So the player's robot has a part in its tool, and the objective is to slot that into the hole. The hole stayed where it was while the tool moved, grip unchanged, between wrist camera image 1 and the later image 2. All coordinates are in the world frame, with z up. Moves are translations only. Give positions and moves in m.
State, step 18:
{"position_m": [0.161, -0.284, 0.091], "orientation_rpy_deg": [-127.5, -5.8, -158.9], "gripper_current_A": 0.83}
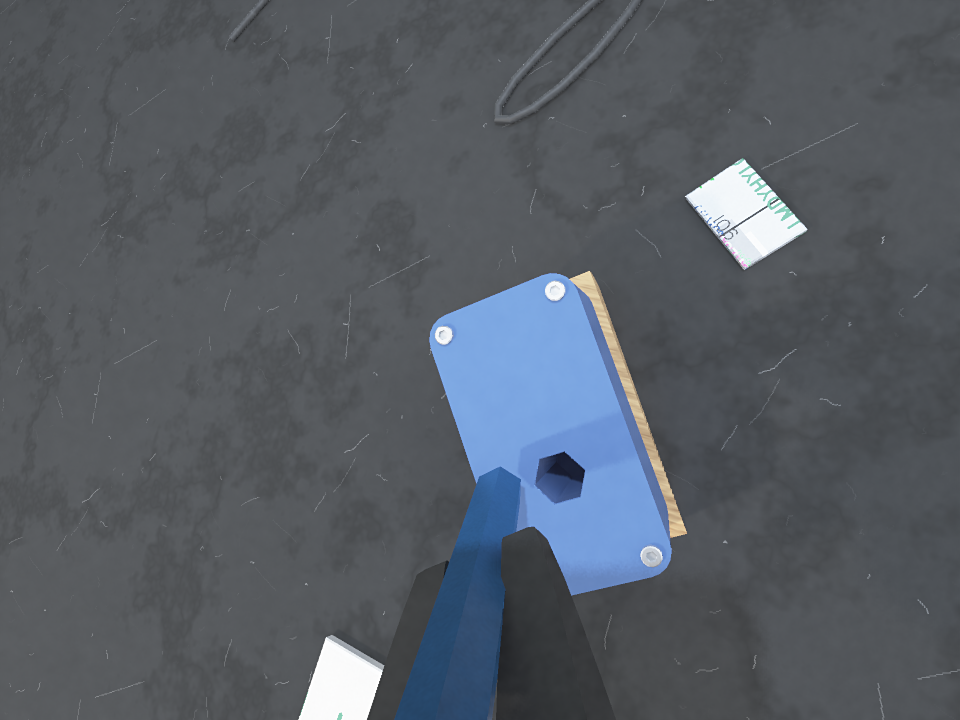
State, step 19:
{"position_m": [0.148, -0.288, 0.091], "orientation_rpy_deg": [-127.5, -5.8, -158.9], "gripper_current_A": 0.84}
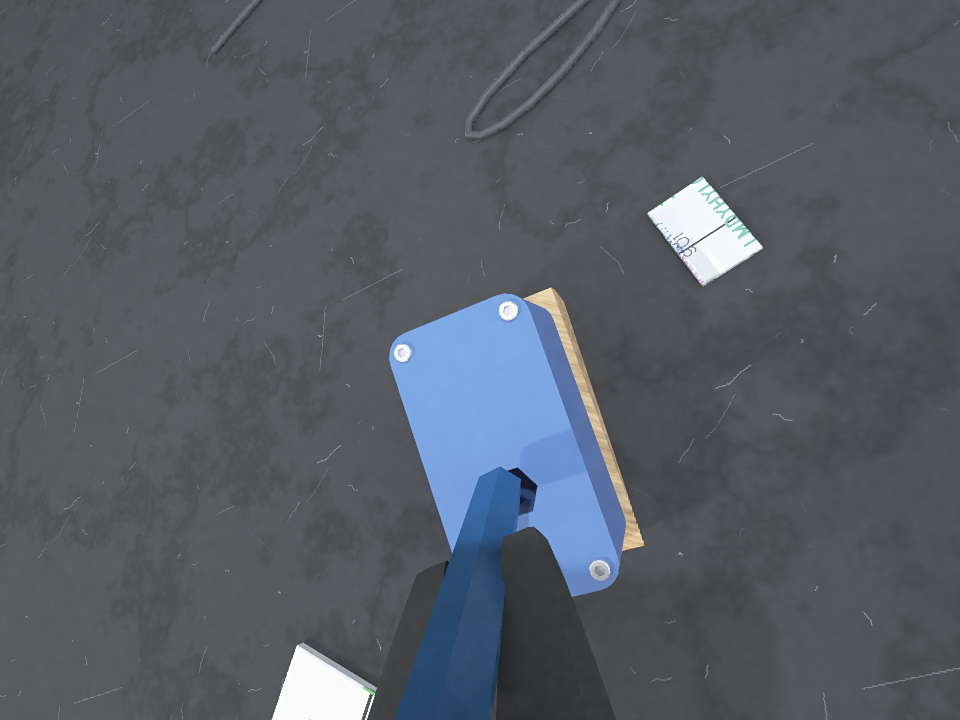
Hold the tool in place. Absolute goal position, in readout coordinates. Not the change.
[0.148, -0.288, 0.091]
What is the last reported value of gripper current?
0.84 A
